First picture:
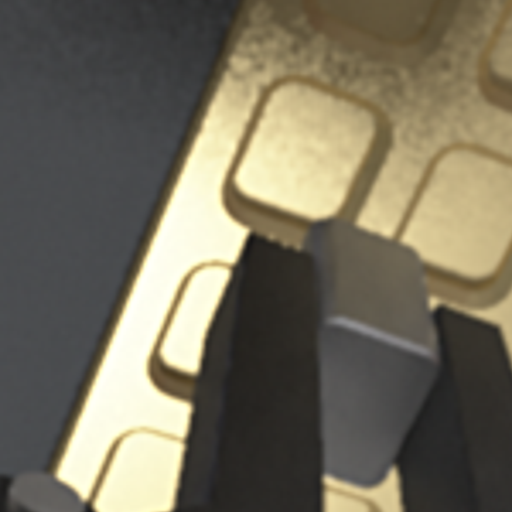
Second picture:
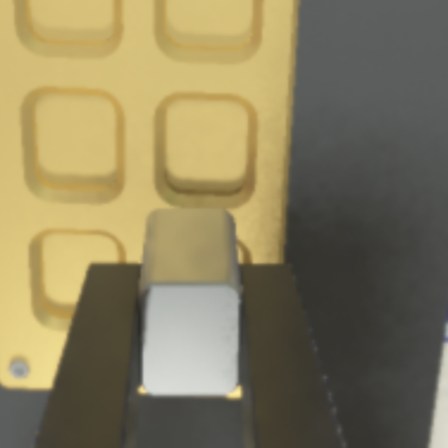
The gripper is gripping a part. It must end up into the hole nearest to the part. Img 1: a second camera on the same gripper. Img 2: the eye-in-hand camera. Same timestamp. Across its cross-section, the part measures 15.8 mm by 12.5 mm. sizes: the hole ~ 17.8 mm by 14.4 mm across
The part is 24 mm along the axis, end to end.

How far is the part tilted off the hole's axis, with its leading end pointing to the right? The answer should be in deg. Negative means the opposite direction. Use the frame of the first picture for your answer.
4
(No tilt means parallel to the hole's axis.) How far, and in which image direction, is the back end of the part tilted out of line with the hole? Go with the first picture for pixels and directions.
4° to the left
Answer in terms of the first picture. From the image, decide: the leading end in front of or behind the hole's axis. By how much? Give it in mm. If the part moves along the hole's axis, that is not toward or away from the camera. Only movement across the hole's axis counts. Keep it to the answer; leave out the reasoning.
1.0 mm in front
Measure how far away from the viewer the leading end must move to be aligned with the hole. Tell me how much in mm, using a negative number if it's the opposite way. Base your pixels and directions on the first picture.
1.0
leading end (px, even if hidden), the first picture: (342, 294)
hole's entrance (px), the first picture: (306, 165)
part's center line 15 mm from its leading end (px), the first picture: (347, 362)
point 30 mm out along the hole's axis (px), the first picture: (328, 264)
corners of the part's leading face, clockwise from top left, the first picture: (318, 212), (423, 253), (365, 372), (263, 335)
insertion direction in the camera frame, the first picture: [-0.10, -0.49, 0.87]
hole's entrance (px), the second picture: (205, 152)
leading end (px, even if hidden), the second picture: (190, 259)
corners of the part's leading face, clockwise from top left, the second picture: (148, 209), (232, 210), (230, 306), (150, 306)
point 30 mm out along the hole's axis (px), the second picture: (195, 222)
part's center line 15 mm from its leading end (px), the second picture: (190, 307)
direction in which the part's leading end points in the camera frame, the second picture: [-0.04, -0.42, 0.90]
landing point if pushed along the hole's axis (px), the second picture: (204, 159)
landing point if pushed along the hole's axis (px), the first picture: (311, 157)
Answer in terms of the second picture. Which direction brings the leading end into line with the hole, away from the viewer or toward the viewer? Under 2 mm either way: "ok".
ok
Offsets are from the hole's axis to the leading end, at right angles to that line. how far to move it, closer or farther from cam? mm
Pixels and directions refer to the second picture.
closer, 1.3 mm
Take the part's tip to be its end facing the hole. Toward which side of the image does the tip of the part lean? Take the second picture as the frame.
Left
